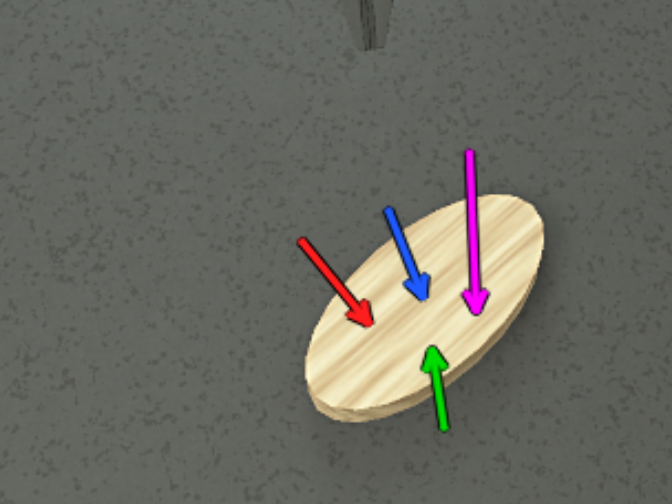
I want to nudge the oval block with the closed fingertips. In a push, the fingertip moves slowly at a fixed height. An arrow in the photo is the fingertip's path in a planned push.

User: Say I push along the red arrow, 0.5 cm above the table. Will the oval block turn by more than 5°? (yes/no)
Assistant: yes
